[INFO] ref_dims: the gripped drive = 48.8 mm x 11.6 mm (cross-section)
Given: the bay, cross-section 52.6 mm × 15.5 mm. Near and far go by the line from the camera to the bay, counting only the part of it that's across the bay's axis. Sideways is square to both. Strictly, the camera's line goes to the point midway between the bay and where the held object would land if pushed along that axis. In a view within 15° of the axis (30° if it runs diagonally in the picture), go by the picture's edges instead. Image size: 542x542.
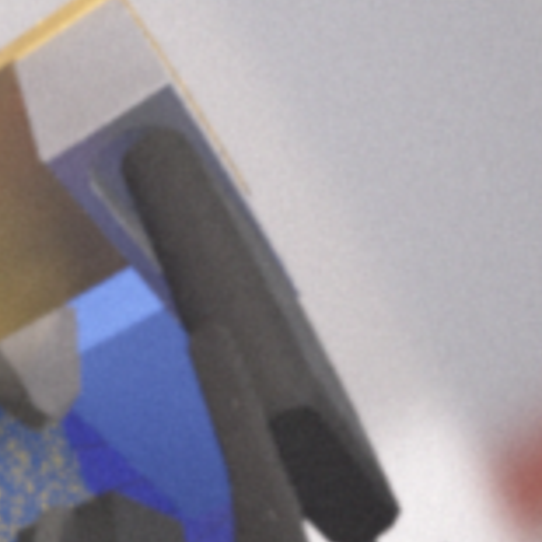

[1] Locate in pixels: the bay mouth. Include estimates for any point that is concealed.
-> [191, 237]

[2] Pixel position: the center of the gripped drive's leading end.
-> [210, 227]

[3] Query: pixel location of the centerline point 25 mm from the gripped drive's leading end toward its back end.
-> [262, 333]

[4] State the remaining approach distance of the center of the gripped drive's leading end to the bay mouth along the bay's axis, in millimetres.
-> 3.2 mm

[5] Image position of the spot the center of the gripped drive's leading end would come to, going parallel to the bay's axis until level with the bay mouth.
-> [205, 215]

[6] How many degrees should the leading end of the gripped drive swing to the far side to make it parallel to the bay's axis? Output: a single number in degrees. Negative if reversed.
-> -0.7

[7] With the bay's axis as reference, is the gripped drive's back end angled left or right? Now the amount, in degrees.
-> 0.9° right

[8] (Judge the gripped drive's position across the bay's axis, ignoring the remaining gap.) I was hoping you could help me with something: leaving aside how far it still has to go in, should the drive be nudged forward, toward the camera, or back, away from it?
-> back

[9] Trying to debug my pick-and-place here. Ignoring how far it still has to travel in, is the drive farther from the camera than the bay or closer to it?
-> Closer
